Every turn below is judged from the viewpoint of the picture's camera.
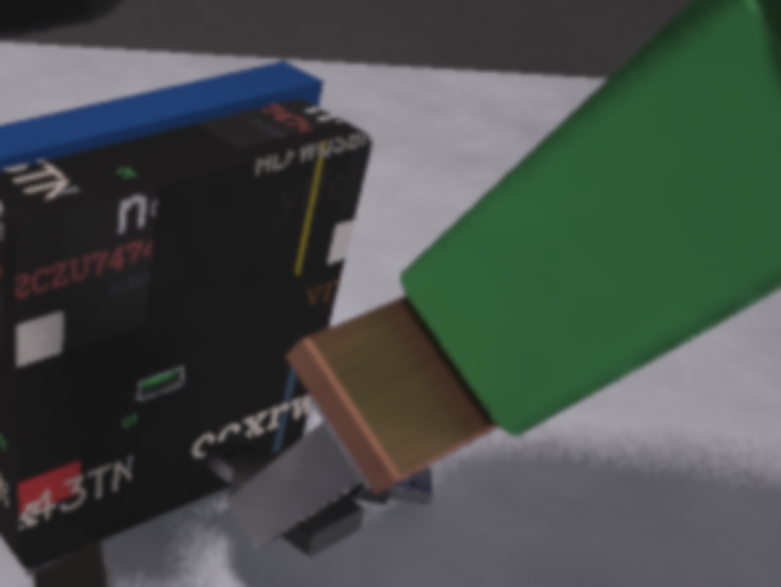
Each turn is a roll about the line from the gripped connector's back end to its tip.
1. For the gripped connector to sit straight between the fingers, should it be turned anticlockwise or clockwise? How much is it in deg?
0 degrees
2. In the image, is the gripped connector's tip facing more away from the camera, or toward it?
Away
